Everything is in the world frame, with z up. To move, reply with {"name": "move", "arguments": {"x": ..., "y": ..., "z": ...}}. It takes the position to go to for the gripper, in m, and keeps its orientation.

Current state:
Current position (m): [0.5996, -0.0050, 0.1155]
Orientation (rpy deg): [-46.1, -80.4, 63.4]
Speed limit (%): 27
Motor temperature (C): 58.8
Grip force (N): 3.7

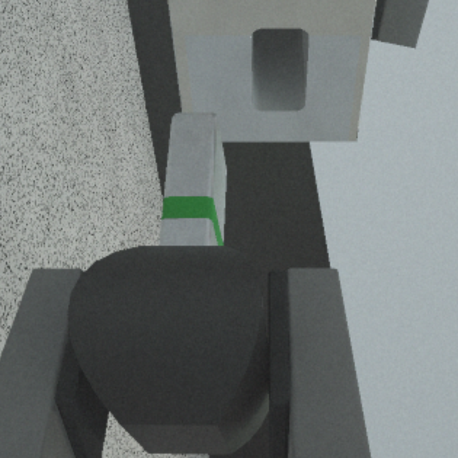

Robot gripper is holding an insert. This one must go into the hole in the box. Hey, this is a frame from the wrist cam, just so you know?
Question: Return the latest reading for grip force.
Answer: 3.7 N
